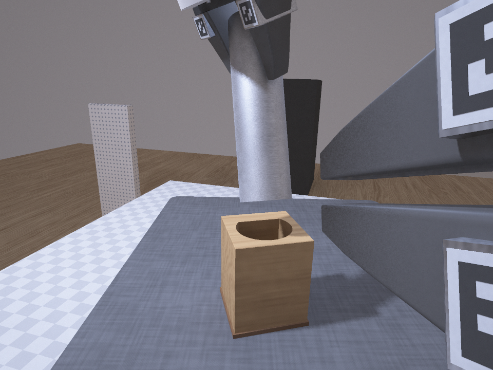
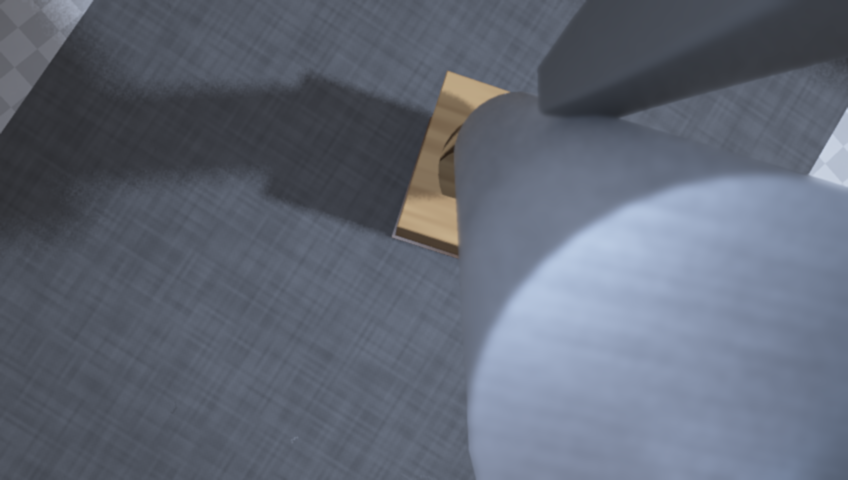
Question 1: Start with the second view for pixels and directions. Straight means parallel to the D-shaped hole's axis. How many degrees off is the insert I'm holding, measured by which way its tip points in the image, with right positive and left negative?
6°

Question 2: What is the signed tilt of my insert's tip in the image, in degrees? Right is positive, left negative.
6°

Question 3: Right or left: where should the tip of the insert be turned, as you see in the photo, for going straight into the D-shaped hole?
left

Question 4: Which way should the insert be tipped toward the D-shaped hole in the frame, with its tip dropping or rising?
dropping

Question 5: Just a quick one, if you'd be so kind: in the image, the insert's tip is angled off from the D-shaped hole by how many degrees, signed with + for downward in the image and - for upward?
-19°

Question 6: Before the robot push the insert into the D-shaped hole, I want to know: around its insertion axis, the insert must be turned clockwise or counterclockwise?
Clockwise

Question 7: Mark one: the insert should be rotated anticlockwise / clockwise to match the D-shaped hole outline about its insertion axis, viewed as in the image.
clockwise

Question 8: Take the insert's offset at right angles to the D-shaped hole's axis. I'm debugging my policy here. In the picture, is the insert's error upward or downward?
Upward

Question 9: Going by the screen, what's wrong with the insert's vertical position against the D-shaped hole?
It's high
